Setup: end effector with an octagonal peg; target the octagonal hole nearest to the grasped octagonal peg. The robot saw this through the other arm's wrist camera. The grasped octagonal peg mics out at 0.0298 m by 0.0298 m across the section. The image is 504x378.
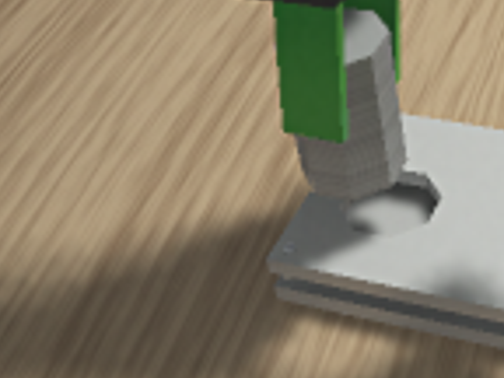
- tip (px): (354, 165)
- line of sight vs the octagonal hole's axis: 49 deg
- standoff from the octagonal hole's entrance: 16 mm
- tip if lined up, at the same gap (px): (384, 161)
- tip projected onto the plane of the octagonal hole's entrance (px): (361, 205)

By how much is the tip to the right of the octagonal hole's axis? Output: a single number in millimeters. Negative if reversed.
-9

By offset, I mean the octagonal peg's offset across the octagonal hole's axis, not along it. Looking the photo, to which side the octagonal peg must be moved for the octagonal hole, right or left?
Right

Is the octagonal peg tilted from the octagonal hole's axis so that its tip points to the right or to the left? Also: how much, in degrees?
right, 1 deg
